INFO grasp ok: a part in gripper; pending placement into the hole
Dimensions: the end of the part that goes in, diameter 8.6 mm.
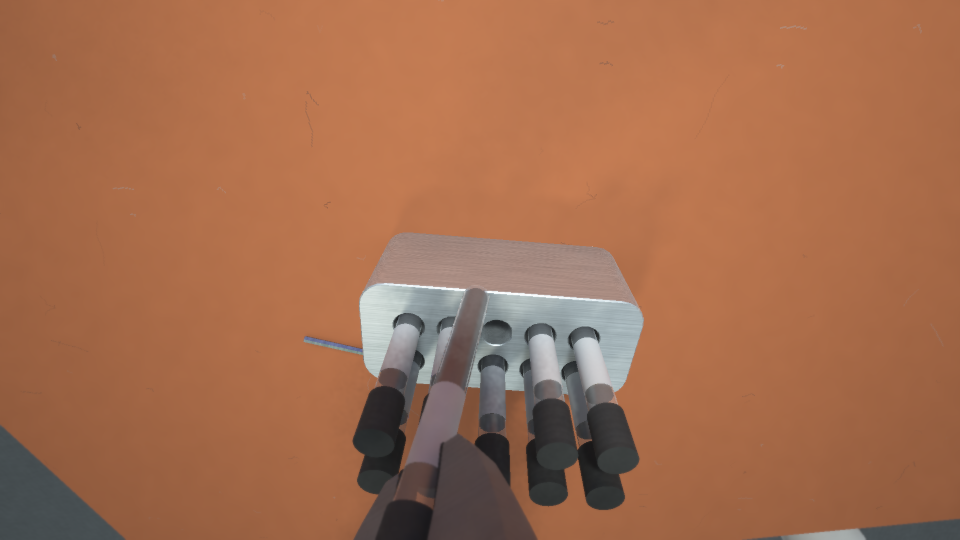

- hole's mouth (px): (496, 333)
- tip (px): (477, 294)
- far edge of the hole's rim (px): (496, 345)
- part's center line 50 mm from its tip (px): (441, 417)
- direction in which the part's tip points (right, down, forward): [0.15, -0.52, 0.84]
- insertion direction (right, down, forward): [0.03, -0.49, 0.87]
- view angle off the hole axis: 37.1 degrees
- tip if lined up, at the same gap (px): (496, 334)
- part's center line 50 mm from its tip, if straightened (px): (467, 412)
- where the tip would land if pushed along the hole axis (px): (477, 293)

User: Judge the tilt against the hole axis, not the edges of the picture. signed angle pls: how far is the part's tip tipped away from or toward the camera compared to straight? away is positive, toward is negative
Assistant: -2.6°

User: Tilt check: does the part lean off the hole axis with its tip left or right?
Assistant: right

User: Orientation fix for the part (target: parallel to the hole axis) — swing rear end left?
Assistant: no

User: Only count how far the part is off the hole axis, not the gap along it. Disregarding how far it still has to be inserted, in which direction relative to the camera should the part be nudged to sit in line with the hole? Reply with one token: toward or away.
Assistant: away

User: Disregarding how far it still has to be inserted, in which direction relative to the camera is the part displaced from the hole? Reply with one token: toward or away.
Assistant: toward
